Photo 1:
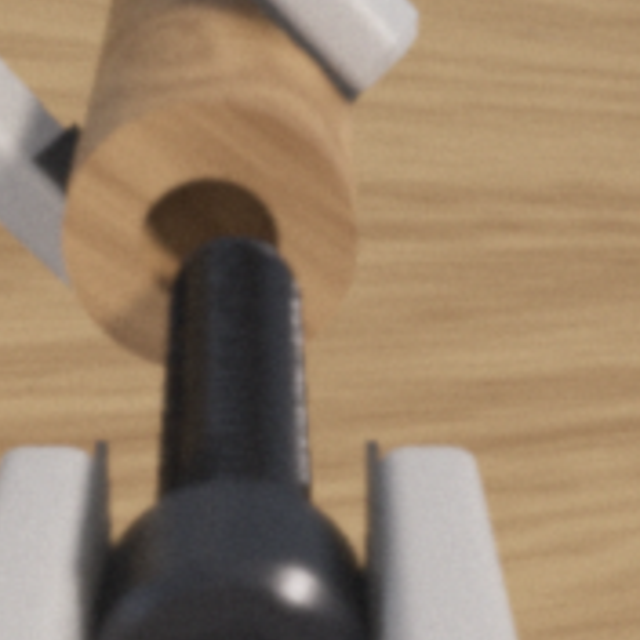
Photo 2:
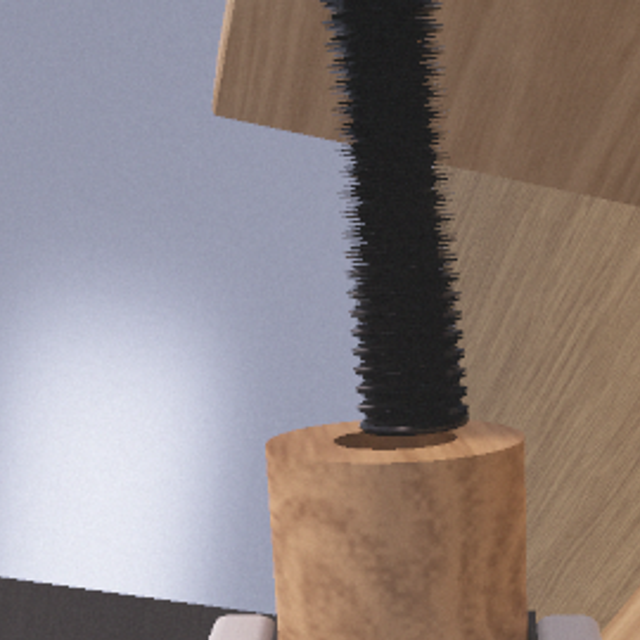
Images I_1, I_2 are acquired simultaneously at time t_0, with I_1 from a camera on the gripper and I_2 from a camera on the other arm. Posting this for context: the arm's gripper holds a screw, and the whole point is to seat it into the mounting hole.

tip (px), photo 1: [235, 295]
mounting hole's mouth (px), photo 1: [209, 243]
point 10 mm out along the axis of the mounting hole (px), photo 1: [205, 291]
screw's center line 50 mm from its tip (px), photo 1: [233, 573]
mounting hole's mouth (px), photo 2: [395, 438]
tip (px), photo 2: [414, 426]
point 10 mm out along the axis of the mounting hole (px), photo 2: [391, 338]
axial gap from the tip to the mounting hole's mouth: 0.4 mm
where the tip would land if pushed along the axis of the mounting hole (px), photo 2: [414, 430]
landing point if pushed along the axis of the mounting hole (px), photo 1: [235, 293]

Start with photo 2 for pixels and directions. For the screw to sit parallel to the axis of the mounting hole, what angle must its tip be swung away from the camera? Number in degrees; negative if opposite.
-0.4

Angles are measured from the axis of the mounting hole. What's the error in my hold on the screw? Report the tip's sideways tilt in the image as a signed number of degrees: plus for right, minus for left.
2.5°

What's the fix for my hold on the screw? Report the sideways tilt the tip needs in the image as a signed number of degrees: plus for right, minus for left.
-2.5°

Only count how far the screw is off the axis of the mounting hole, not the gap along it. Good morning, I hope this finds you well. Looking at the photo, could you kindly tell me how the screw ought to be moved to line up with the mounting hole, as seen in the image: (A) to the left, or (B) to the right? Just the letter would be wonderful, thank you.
A

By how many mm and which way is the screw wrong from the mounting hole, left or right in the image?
2.0 mm right

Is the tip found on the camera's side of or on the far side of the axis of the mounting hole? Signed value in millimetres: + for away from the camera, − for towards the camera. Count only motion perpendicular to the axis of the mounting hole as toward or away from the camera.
4.9
